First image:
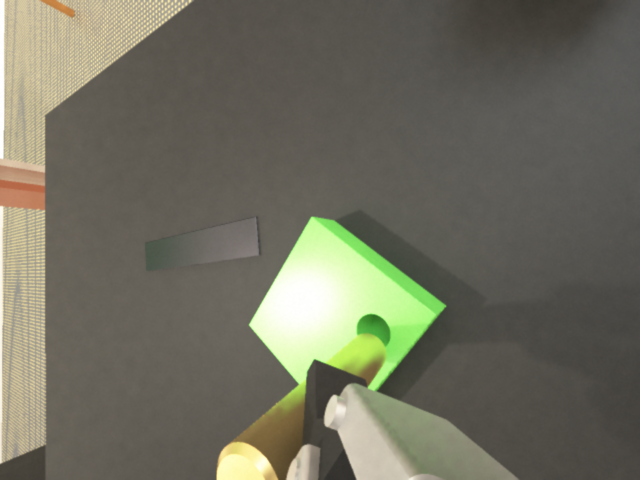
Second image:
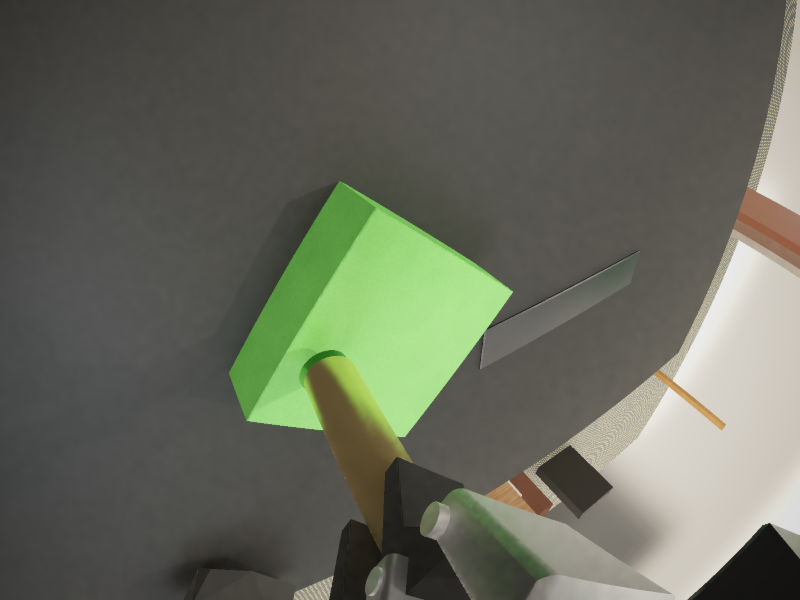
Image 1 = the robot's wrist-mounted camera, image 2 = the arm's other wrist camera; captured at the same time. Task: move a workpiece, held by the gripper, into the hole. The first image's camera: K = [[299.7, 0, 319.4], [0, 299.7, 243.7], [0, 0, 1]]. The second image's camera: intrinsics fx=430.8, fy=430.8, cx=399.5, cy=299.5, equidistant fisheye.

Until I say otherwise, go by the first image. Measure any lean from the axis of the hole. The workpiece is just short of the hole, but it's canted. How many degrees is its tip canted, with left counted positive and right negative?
+5°

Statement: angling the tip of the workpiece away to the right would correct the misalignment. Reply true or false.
true

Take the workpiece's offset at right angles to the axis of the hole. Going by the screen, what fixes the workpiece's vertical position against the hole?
Bring it higher

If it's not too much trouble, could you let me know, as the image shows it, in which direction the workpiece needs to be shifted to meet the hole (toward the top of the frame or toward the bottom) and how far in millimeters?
Toward the top of the frame, 6.0 mm

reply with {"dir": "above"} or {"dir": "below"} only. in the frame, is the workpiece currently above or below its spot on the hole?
{"dir": "below"}

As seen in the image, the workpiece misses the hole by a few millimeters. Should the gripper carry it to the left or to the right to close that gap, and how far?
To the left, 1.3 mm

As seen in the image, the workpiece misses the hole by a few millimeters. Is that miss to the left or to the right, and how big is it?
To the right, 1.3 mm
